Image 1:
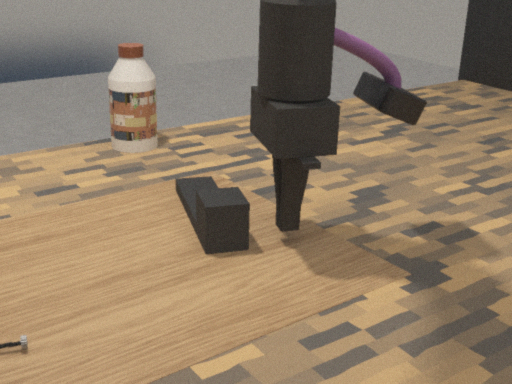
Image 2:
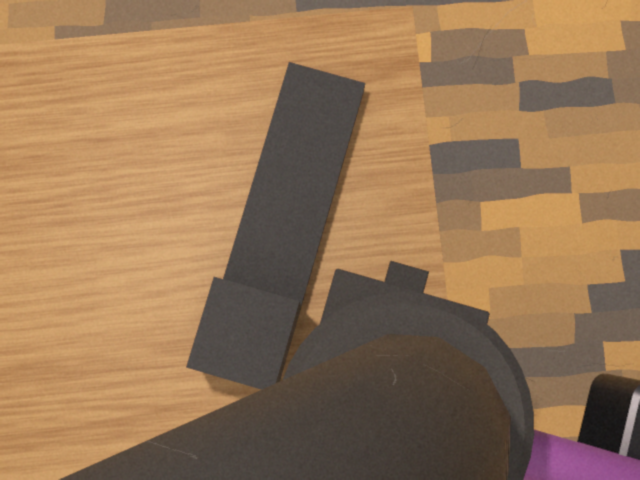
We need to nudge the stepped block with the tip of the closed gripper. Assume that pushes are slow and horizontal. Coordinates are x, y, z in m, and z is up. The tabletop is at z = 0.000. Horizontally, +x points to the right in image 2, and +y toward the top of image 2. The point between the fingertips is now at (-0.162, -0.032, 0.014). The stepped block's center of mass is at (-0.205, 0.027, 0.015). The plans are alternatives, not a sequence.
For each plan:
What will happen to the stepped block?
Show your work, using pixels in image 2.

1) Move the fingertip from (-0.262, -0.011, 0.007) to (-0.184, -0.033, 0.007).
Center of mass: (269, 264)
Path: (147, 346) to (314, 395)
Looking along the push, its line passes 0.052 m right of the center of mass.
Pushing on the right turns it counterclockwise.
Answer: It slides, and turns counterclockwise by about 45° (seen from above).

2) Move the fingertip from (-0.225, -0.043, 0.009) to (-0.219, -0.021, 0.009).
Center of mass: (269, 264)
Path: (224, 417) to (239, 369)
The line of the push goes through the center of mass.
That leaves almost no lever to turn it.
Answer: It slides along with almost no turn.

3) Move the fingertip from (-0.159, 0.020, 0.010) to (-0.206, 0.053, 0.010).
Center of mass: (269, 264)
Path: (367, 281) to (268, 213)
Looking along the push, its line passes 0.020 m right of the center of mass.
Pushing on the right turns it counterclockwise.
Answer: It slides, and turns counterclockwise by about 30° (seen from above).

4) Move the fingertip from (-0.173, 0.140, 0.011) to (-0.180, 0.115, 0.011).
Center of mass: (269, 264)
Path: (337, 36) to (322, 86)
The line of the push goes through the center of mass.
That leaves almost no lever to turn it.
Answer: It slides along with almost no turn.

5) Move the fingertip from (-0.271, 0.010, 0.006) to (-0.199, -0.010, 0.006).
Center of mass: (269, 264)
Path: (130, 302) to (281, 346)
Looking along the push, its line passes 0.035 m right of the center of mass.
Pushing on the right turns it counterclockwise.
Answer: It slides, and turns counterclockwise by about 30° (seen from above).

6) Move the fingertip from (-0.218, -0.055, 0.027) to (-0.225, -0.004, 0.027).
Center of mass: (269, 264)
Path: (235, 448) to (222, 330)
Looking along the push, its line passes 0.024 m left of the center of mass.
Pushing on the left turns it clockwise.
Answer: It slides, and turns clockwise by about 5° (seen from above).
